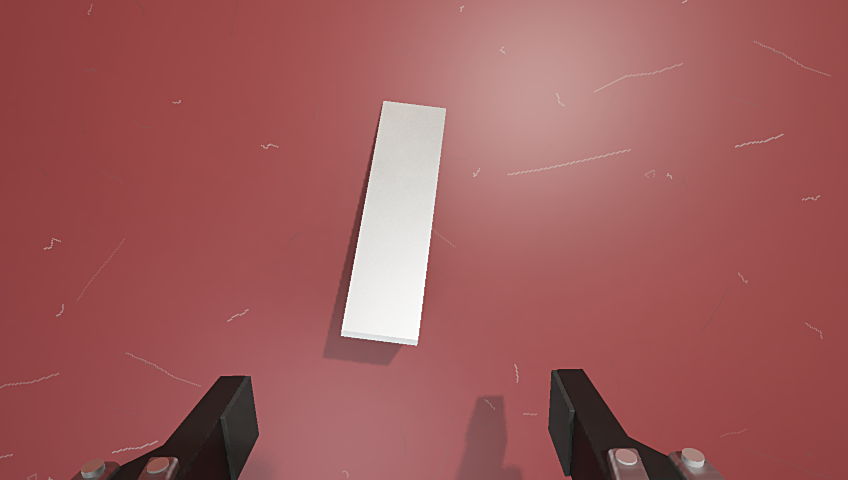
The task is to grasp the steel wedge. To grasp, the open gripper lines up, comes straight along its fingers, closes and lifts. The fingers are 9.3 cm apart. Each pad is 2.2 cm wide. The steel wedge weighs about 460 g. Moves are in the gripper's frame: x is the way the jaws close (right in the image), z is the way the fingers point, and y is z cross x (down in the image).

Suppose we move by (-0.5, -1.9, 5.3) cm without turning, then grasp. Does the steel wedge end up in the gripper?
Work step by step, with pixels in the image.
Open fingertips: (280, 285) and (508, 280)
Their height above the table: 1.5 cm
Way in: clear.
The fingers overlap it by 3.3 cm from their tips.
Width at the pads: 2.9 cm
Once gripped, the pads press on it head-on.
Weight: about 460 g
Center of mass: (395, 244)
The pads can hold that.
Answer: Yes.
